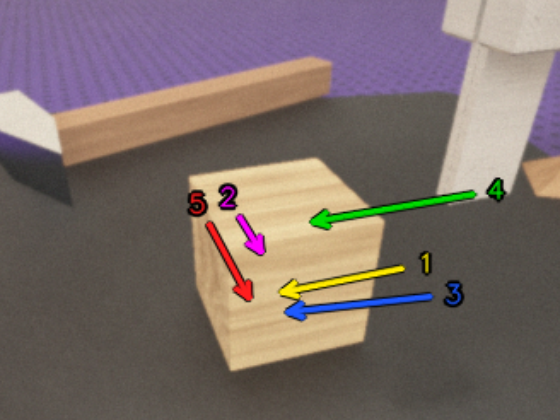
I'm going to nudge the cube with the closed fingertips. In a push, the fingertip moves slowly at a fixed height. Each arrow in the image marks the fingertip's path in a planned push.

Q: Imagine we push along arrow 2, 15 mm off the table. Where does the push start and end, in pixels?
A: From (239, 217) to (261, 251)

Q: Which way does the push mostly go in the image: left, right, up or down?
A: down

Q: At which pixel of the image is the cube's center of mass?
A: (276, 258)

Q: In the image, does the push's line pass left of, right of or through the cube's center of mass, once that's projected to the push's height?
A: Through it

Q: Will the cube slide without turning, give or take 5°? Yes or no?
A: Yes
